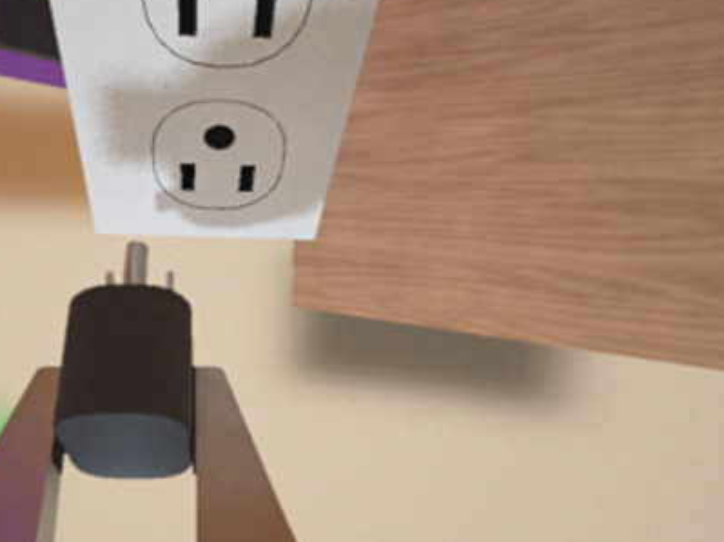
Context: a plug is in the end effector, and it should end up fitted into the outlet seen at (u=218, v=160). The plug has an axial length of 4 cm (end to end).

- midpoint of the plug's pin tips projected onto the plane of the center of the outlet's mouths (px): (145, 197)
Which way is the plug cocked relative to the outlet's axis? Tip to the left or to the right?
left
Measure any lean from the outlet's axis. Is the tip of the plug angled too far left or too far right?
Too far left
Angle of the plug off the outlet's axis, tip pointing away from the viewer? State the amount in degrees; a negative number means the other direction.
-0.3
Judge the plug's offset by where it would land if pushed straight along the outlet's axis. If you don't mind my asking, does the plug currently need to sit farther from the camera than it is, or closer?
closer
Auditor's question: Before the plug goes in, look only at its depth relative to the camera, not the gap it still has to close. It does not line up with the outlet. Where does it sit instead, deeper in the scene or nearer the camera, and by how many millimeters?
Deeper in the scene, 12.5 mm
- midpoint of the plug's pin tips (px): (139, 264)
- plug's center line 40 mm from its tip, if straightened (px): (121, 448)
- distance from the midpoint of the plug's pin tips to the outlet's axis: 19.6 mm
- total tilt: 1.6°
